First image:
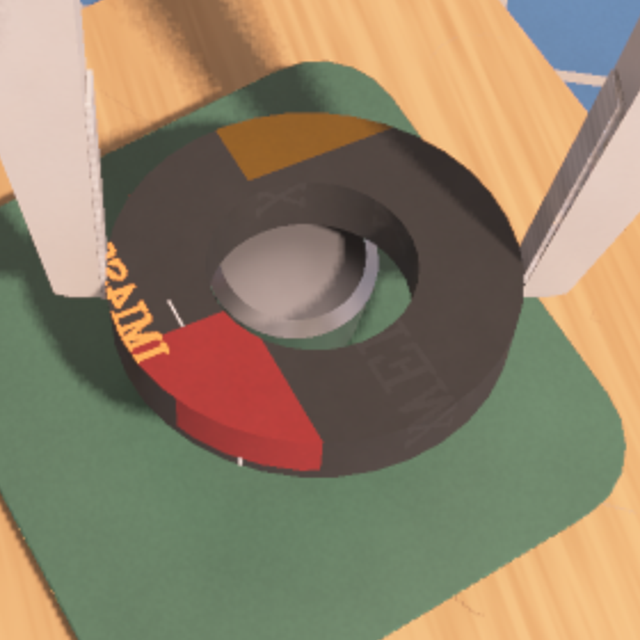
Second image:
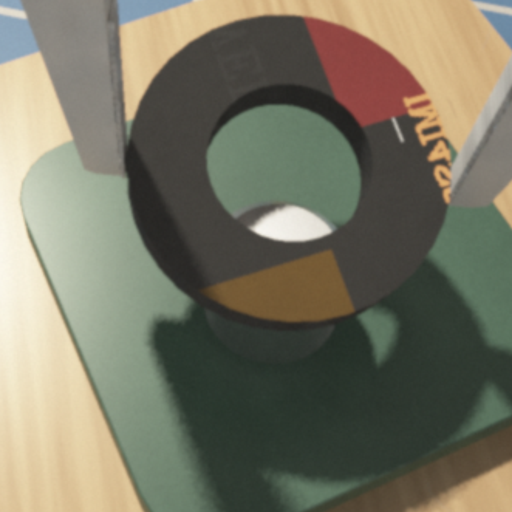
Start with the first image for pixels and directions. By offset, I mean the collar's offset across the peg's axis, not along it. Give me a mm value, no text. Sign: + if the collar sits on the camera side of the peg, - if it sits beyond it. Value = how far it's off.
9
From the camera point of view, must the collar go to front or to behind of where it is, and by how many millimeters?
To behind, 9 mm
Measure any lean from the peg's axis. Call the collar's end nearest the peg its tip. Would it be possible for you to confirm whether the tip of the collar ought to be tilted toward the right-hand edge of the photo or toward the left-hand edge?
It ought to be tilted toward the left-hand edge.
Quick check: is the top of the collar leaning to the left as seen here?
Yes.
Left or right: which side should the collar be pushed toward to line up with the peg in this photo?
left
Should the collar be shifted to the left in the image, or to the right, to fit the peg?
It should be shifted to the left.
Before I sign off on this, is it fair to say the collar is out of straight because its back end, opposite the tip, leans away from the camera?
Yes
